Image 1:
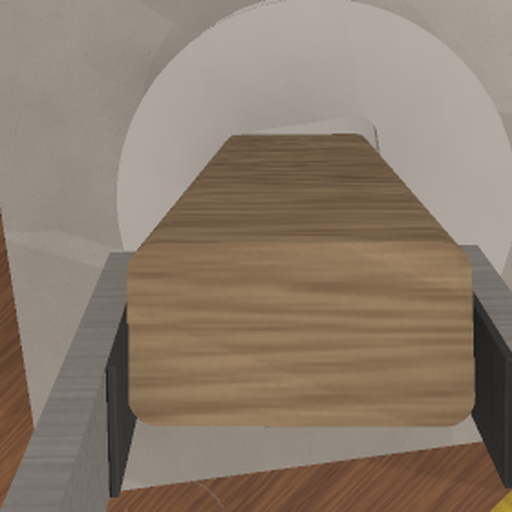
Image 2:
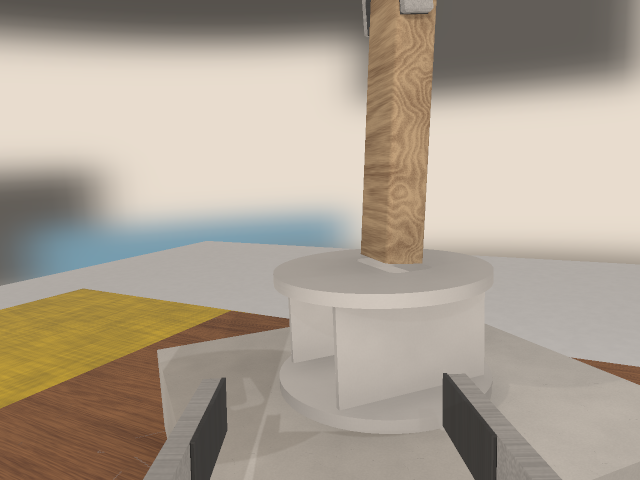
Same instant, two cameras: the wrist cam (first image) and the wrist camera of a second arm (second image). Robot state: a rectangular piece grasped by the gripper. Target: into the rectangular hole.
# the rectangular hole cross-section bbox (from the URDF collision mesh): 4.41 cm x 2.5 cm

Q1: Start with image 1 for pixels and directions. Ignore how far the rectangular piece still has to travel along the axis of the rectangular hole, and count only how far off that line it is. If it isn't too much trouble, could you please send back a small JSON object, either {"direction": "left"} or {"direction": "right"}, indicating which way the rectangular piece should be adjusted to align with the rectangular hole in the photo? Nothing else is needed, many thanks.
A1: {"direction": "right"}

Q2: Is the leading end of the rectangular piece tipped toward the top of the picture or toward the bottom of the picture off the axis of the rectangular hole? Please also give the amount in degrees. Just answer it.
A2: 4.9° down

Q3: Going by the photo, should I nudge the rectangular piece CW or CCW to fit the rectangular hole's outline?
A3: Nudge it 7.3° CCW.

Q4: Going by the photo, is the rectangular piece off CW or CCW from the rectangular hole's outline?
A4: It's off 7.3° CW.
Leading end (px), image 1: (296, 172)
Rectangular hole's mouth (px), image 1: (302, 168)
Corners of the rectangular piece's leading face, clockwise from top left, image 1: (224, 135), (368, 133), (369, 209), (225, 210)
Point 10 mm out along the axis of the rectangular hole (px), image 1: (304, 176)
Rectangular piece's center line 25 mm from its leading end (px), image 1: (296, 184)
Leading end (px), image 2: (389, 258)
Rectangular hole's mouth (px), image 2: (392, 263)
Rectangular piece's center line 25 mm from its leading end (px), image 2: (392, 212)
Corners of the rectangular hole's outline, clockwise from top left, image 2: (353, 259), (391, 254), (436, 267), (393, 273)
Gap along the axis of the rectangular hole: 2.6 mm
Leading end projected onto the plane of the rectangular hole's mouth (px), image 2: (390, 262)
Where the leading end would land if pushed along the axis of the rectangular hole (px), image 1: (296, 170)

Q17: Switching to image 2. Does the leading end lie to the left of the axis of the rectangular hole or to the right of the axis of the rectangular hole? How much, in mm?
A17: 1.1 mm left

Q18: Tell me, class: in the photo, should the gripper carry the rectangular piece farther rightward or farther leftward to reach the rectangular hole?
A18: It should carry it farther rightward.
